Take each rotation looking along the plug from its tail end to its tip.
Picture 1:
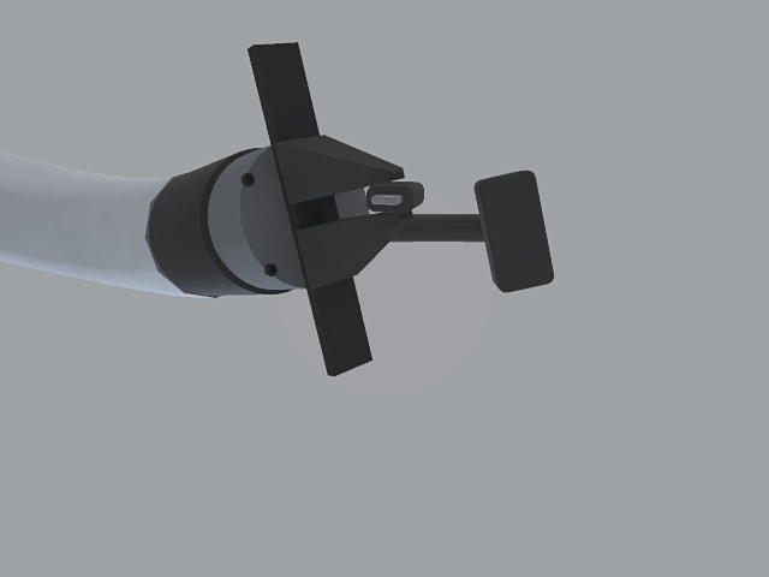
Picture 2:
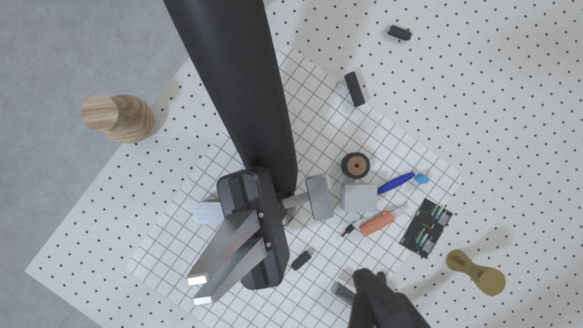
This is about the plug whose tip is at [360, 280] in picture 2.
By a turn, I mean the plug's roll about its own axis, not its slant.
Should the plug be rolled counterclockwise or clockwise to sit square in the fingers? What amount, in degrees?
Clockwise, 14°

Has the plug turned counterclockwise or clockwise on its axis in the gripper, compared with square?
Counterclockwise

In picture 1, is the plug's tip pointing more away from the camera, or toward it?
Toward
